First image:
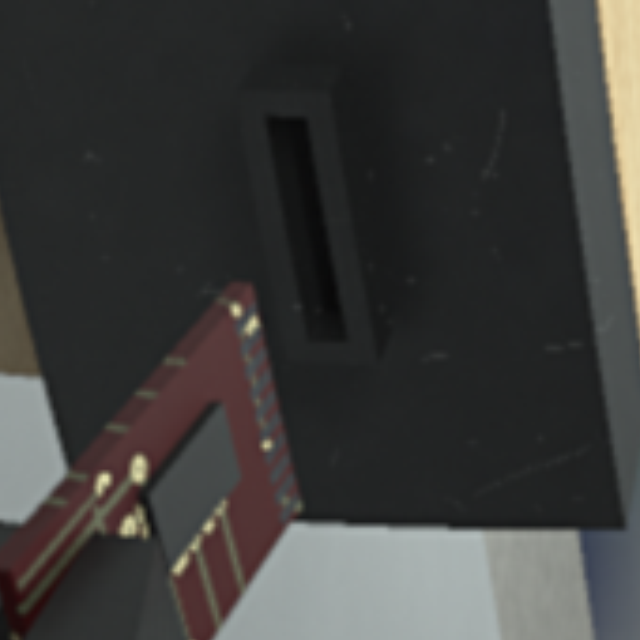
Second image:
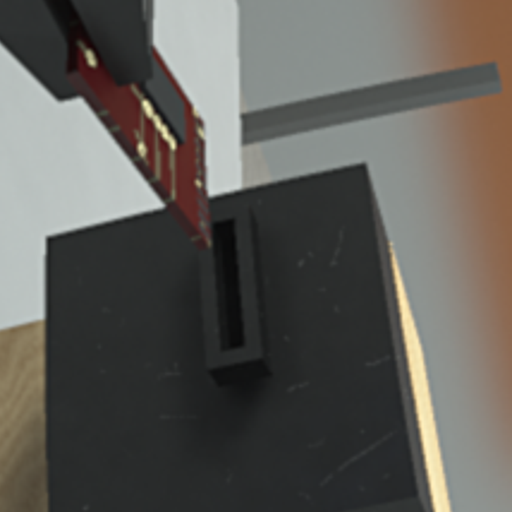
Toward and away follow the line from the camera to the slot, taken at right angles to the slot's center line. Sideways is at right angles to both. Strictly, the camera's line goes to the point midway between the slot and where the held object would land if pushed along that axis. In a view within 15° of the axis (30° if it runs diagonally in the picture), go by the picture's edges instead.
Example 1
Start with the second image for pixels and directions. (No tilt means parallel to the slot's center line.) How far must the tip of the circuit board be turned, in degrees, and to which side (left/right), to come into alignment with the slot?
7 degrees, left
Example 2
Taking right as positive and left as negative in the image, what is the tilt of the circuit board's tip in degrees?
7°
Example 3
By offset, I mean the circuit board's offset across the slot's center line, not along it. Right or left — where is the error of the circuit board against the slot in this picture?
Right
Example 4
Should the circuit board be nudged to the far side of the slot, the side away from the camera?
Yes
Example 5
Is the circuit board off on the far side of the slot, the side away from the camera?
No
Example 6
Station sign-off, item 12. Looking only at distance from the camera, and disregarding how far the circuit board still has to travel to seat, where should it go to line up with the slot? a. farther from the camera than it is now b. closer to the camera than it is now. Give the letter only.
a
